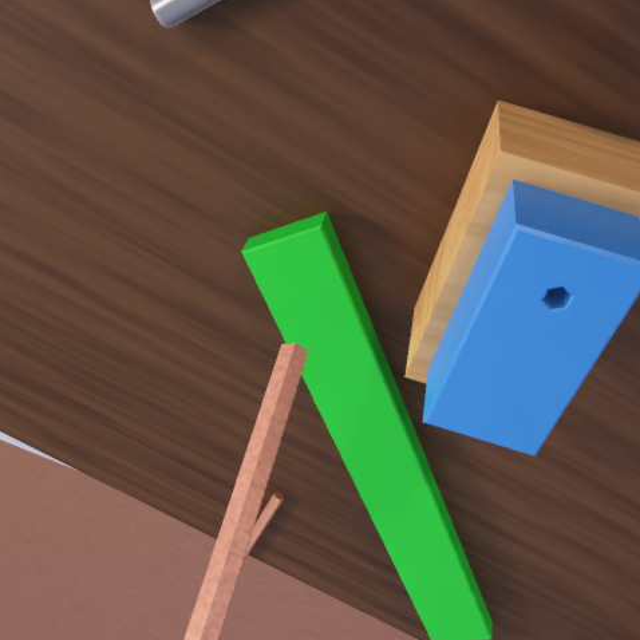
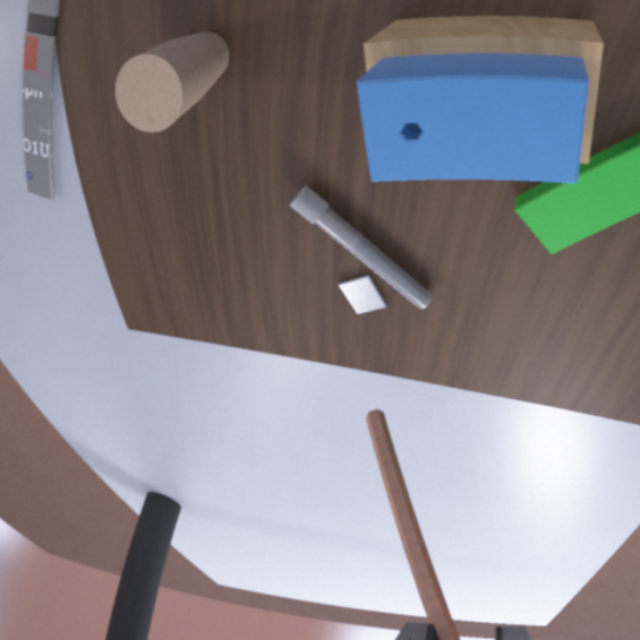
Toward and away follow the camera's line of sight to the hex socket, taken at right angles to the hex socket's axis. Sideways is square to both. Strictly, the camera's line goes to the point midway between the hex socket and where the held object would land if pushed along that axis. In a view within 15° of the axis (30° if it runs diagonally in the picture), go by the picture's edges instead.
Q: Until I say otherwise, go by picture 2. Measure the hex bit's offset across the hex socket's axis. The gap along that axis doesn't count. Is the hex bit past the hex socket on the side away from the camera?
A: Yes
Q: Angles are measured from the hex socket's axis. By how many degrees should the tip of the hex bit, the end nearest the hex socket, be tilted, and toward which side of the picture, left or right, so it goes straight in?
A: 22° to the right
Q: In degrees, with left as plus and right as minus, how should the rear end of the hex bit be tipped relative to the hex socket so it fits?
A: +22°
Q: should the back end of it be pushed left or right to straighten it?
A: left
